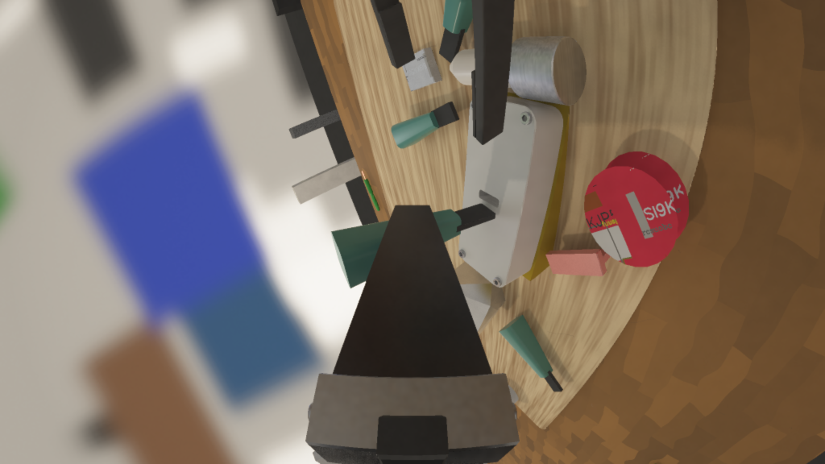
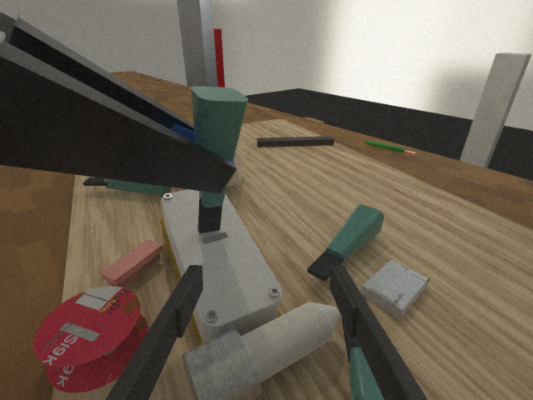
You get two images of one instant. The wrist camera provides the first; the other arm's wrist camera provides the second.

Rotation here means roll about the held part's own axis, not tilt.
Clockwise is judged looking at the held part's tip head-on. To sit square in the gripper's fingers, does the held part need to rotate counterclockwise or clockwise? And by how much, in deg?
0°

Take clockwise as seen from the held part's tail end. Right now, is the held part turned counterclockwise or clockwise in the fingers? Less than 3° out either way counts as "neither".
neither
